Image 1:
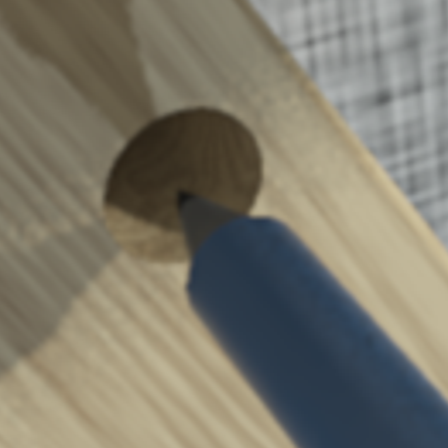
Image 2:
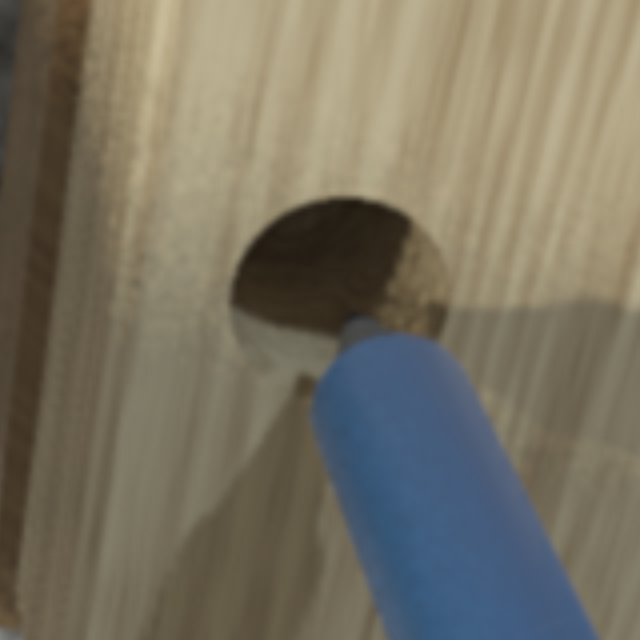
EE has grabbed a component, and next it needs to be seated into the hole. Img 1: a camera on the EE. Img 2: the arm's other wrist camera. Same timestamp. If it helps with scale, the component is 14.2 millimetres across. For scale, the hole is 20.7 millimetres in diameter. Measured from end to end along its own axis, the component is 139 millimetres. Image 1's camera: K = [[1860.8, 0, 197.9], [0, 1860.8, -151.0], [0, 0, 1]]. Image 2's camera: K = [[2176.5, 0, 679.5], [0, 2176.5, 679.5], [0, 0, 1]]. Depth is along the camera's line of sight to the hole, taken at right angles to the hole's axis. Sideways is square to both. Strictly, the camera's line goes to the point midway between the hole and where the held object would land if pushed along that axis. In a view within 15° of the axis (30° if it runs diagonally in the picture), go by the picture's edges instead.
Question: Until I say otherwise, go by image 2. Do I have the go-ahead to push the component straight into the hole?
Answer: Yes. It's lined up and straight, so push it straight in.
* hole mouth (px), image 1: (184, 186)
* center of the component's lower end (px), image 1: (180, 194)
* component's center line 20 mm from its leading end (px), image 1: (250, 279)
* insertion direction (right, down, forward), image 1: [-0.39, -0.30, 0.87]
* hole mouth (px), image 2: (341, 301)
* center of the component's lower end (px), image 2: (353, 318)
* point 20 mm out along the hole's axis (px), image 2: (382, 399)
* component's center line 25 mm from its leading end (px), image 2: (407, 444)
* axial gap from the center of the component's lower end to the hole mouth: 1.8 mm
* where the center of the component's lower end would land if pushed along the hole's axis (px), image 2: (350, 310)
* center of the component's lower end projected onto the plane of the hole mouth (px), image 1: (174, 188)
